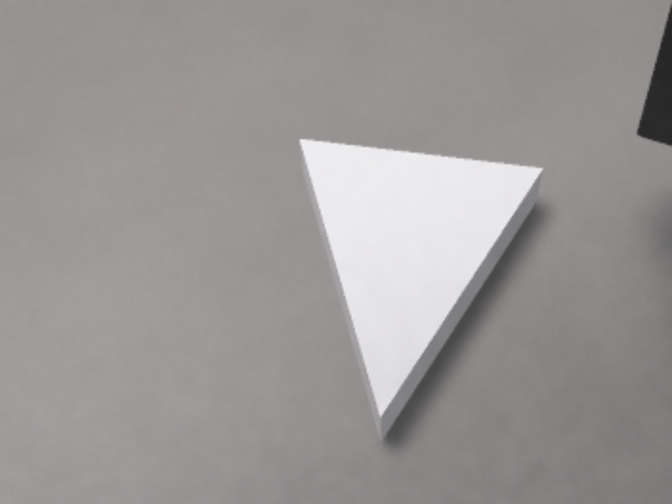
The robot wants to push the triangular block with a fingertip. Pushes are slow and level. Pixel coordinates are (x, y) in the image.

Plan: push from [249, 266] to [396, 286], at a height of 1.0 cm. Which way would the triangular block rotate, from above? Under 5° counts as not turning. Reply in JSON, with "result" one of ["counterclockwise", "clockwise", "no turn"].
{"result": "counterclockwise"}

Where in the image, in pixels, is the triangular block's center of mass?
[407, 251]
